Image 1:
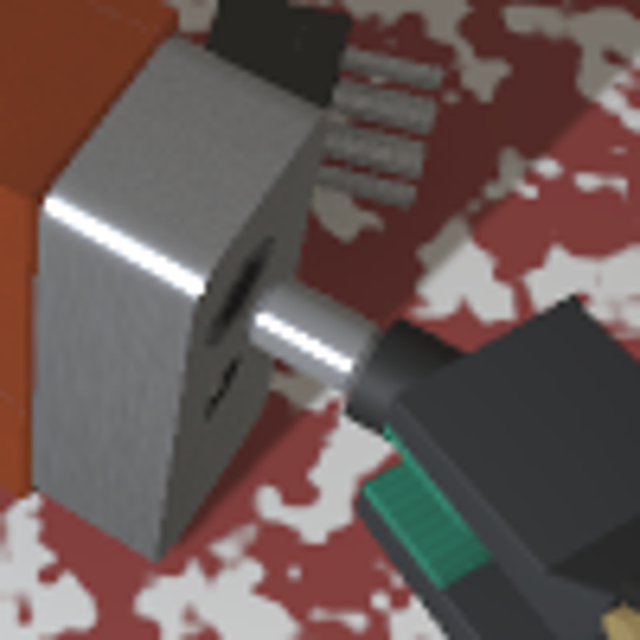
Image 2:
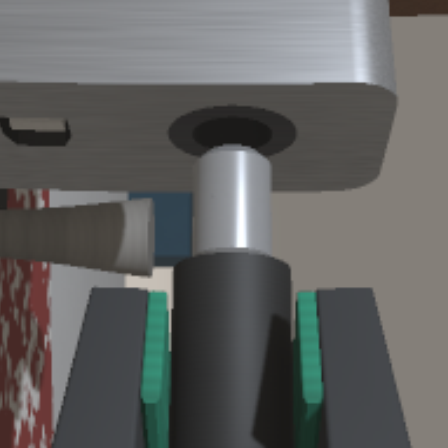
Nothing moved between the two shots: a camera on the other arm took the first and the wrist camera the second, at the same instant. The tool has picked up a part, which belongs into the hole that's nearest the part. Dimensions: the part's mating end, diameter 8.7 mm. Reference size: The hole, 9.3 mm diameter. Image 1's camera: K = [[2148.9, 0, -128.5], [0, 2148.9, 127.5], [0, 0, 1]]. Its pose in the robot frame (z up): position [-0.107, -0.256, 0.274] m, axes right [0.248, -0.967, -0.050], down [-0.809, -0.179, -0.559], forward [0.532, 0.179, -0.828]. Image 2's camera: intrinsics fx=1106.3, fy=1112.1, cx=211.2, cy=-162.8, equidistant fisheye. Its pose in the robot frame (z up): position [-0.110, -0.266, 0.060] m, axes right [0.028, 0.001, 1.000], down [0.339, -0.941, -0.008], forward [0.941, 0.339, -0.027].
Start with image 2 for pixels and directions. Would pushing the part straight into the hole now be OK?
Yes. It's lined up and straight, so guide it straight in.
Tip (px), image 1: [261, 304]
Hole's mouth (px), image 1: [240, 293]
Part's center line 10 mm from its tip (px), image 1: [339, 348]
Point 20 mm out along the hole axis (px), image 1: [398, 380]
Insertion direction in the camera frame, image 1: [-0.81, -0.46, 0.36]
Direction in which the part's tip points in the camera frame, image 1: [-0.81, -0.46, 0.36]
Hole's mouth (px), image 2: [232, 134]
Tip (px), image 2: [232, 156]
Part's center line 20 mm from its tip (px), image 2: [231, 323]
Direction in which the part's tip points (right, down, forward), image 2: [0.01, -0.76, 0.66]
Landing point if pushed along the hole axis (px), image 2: [232, 134]
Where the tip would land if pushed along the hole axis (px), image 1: [240, 292]
